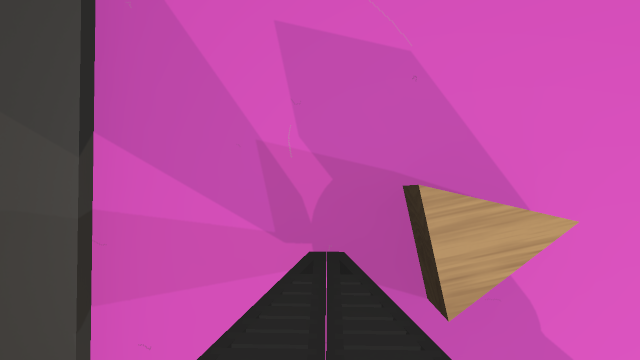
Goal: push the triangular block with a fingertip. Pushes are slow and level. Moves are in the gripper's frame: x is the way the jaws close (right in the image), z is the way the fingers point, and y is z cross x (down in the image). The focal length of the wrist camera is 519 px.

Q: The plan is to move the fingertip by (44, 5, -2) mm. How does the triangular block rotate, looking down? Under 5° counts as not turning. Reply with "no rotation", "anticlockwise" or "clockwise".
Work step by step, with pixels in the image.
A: The push goes from (326, 264) to (487, 284).
In the image, it goes mostly right.
The center of mass is at (467, 237). Projected to the push's height, it's at (461, 235).
The push's line passes below the center of mass.
Pushing right, below the center of mass, turns it counterclockwise.
Answer: anticlockwise
